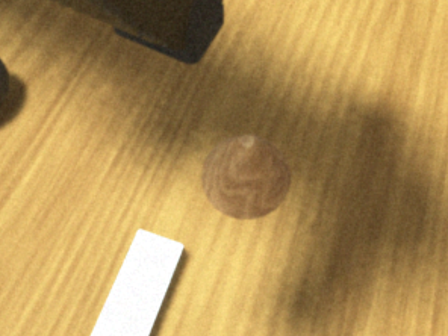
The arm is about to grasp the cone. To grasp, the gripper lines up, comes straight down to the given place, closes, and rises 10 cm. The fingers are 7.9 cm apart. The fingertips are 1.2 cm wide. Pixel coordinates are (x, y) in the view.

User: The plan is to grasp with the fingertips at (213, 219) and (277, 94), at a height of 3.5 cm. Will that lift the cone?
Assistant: Yes
